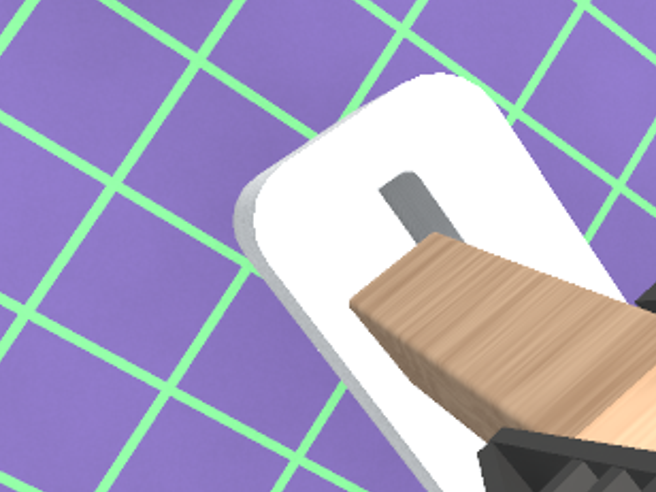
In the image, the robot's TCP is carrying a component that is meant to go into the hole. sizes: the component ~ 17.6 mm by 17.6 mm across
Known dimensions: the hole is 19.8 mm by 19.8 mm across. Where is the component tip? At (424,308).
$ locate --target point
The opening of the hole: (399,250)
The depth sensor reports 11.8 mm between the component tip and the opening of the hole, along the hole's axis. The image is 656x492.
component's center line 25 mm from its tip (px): (479,340)
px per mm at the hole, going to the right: 6.2

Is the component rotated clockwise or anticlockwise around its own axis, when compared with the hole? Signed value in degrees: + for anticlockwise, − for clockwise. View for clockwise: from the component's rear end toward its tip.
3

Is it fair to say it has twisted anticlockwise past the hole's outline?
Yes
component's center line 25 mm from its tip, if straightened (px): (465,321)

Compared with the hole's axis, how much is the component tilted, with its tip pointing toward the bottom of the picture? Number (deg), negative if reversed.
-6

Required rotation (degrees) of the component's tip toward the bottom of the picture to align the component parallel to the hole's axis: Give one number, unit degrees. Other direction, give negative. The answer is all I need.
6
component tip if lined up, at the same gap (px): (415,252)
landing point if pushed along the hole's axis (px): (409,303)

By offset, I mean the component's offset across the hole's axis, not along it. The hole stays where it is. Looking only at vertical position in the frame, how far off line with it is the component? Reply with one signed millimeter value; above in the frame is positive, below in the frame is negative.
-8.7 mm

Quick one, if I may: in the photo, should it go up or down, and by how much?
Up, 8.7 mm

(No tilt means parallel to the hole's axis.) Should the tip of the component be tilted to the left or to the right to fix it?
The tip should be tilted to the right.
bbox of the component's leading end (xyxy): [348, 233, 496, 383]
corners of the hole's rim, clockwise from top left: (311,236), (413,165), (482,264), (386,335)
